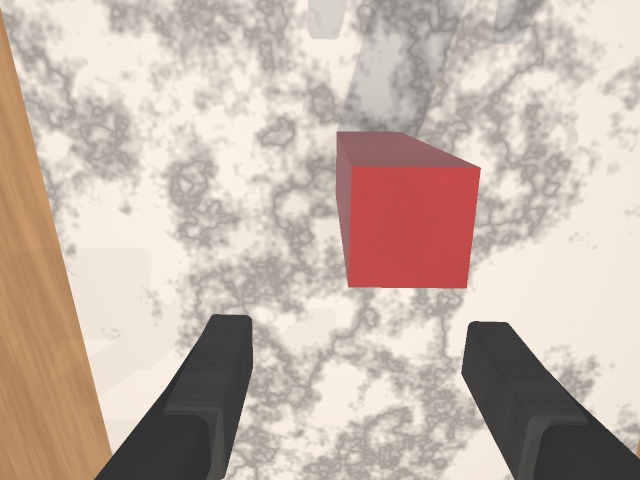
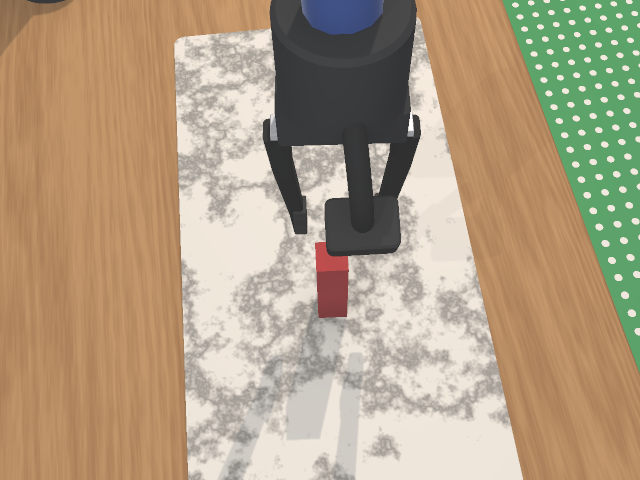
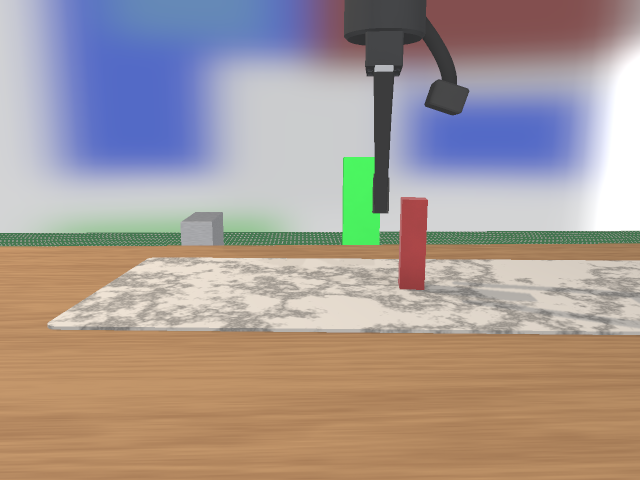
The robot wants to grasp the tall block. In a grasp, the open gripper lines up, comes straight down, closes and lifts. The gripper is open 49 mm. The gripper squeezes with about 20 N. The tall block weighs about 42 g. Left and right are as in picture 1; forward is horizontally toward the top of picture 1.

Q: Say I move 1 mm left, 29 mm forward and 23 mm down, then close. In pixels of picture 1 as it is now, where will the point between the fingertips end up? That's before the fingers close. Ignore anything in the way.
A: (350, 201)

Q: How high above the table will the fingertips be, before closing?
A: 52 mm

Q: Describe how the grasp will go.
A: It's held firmly, and lifts cleanly.
